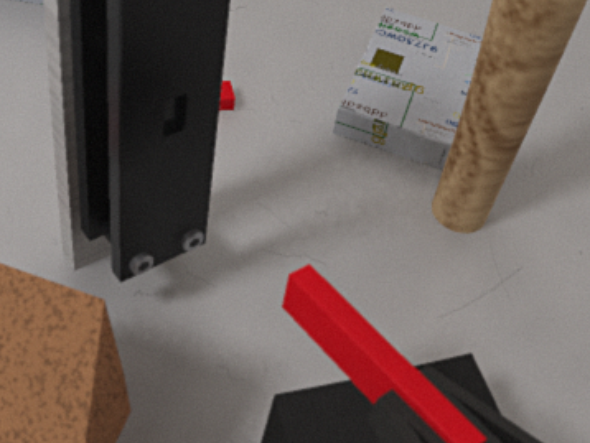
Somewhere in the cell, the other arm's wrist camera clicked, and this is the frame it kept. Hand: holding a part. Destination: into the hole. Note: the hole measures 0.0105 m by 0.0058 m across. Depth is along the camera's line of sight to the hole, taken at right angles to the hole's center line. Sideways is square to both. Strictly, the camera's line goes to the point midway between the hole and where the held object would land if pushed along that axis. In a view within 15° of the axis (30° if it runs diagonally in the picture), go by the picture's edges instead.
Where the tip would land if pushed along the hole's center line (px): [171, 150]
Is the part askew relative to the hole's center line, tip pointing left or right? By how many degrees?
1.6° left
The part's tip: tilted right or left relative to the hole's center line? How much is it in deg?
1.6° left
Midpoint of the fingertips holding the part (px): [397, 391]
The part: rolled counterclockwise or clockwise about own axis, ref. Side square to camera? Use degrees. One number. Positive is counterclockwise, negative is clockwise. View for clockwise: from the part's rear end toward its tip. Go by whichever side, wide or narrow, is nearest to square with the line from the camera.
-34.7
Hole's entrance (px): [175, 115]
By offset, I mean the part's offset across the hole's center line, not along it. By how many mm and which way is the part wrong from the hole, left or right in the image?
5.8 mm left
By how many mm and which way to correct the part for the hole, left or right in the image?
5.8 mm right
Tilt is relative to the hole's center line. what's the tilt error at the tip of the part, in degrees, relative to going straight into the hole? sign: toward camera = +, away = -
-2.8°
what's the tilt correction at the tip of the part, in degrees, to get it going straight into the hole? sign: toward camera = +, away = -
+2.8°
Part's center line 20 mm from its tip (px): [362, 354]
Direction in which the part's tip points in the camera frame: [-0.55, -0.56, 0.62]
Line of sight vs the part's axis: 63.0°
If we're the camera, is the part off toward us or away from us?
away from us
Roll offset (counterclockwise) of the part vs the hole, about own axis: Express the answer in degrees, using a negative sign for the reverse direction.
-2.3
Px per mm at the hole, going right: 4.6
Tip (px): [295, 285]
